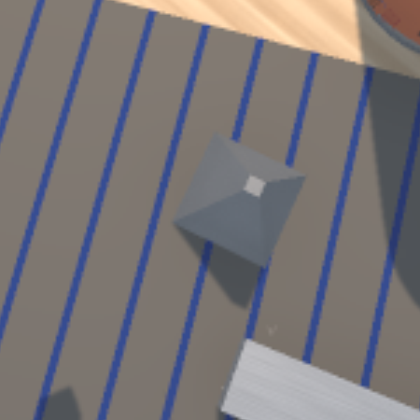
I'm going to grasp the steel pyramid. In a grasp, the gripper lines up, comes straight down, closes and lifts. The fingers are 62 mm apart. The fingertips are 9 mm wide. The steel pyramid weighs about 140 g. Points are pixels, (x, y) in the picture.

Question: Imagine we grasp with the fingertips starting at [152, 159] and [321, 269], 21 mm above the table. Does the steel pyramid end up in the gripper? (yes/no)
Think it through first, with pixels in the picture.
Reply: Way in: clear.
The fingers overlap it by 15 mm from their tips.
Width at the pads: 18 mm
Once gripped, the pads press on it about 25° from head-on.
Weight: about 140 g
Center of mass: [243, 195], 6 mm horizontally from the middle of where it's gripped
The pads can hold that.
Answer: yes
